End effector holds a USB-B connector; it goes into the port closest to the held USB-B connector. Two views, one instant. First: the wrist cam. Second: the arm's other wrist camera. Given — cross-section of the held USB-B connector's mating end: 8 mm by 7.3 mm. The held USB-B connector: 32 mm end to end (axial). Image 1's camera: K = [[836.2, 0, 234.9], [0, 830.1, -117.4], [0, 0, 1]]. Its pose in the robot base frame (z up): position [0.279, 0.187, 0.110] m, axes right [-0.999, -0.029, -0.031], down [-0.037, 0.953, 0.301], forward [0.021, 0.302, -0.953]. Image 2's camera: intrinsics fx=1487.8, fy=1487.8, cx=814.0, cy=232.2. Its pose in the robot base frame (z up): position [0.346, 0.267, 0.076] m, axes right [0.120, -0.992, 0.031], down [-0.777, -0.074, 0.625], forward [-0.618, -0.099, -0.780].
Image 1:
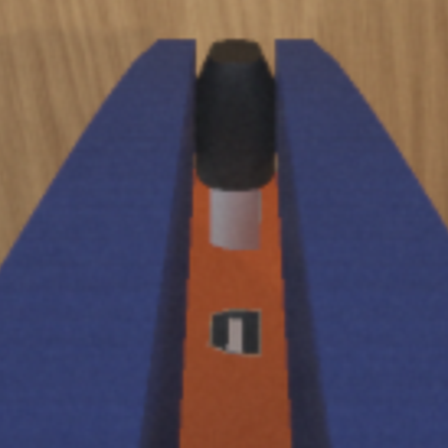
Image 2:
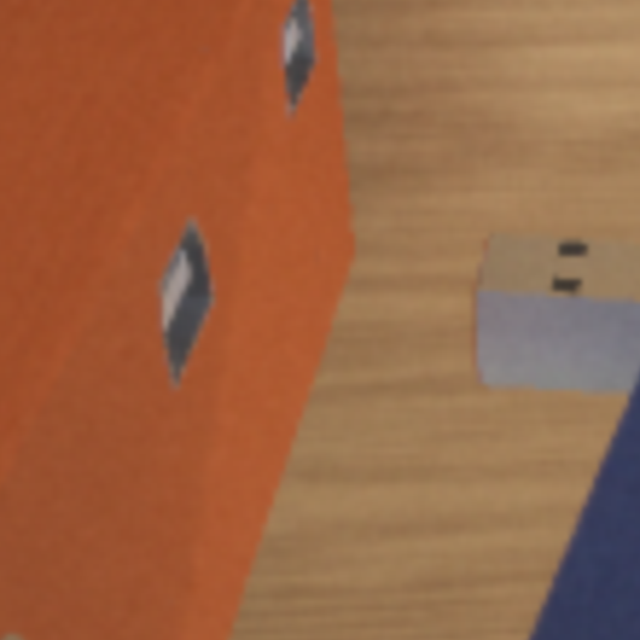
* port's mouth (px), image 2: (185, 296)
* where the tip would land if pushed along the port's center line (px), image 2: (187, 281)
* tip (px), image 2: (483, 302)
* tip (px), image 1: (235, 232)
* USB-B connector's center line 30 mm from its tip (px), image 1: (235, 65)
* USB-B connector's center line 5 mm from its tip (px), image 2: (559, 307)
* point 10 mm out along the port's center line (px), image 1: (237, 281)
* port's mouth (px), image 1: (235, 331)
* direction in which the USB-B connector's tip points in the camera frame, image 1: [0.00, 0.94, 0.33]
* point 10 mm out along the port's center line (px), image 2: (344, 307)
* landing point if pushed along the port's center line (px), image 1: (232, 326)
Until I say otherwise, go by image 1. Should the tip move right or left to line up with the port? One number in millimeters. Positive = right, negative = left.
0.6
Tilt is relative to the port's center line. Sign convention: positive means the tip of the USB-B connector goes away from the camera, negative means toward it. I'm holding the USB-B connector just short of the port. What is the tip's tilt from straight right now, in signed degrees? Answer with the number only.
2
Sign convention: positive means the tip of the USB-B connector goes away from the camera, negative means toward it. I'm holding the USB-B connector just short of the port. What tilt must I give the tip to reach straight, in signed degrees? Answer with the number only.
-2
